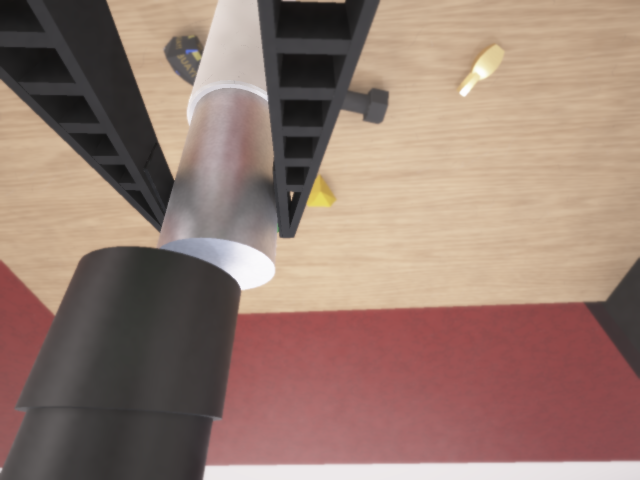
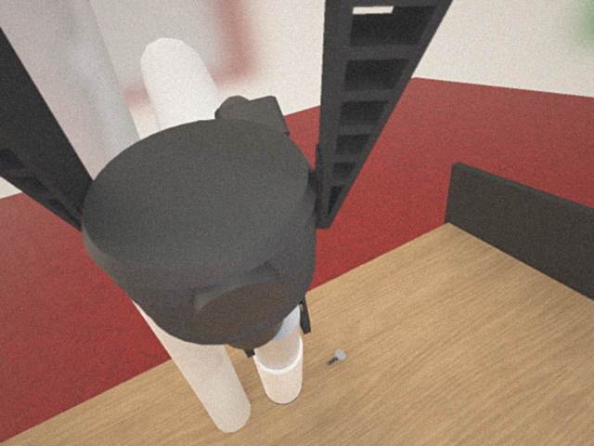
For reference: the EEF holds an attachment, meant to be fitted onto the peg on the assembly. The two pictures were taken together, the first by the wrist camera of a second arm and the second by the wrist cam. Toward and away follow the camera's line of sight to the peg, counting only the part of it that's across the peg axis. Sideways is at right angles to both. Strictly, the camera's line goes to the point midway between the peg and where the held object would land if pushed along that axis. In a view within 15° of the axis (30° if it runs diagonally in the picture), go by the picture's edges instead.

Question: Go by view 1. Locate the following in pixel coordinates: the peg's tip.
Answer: x=216, y=267
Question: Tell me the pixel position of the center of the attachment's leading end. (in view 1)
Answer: x=165, y=282
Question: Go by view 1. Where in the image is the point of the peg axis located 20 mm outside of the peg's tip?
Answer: x=201, y=362
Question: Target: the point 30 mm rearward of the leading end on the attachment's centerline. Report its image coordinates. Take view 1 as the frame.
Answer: x=118, y=452
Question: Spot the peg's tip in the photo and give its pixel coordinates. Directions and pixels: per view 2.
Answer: x=272, y=312
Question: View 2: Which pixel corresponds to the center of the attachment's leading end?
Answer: x=249, y=313
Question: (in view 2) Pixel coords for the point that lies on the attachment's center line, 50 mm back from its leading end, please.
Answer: x=225, y=248
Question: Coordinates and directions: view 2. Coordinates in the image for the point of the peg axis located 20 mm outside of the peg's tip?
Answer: x=268, y=291
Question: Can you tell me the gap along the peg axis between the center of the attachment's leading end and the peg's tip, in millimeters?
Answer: 4 mm
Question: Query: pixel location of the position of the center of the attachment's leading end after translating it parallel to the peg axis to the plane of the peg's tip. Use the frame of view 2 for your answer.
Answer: x=250, y=317
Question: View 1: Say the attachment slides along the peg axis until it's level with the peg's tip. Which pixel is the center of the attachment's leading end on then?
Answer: x=170, y=265
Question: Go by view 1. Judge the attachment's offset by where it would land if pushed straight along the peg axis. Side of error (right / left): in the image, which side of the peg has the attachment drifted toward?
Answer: Left
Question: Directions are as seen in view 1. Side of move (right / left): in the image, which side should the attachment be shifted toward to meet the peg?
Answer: Right
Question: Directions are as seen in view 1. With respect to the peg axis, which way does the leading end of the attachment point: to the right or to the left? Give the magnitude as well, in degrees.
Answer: Right, 2°
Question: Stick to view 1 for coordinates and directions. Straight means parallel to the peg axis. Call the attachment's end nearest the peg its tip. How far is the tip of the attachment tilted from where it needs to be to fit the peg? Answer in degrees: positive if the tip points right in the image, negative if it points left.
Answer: +2°
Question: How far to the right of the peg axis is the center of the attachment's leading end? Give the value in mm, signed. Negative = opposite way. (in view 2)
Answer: -10
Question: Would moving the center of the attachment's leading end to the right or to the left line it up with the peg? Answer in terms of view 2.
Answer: Right
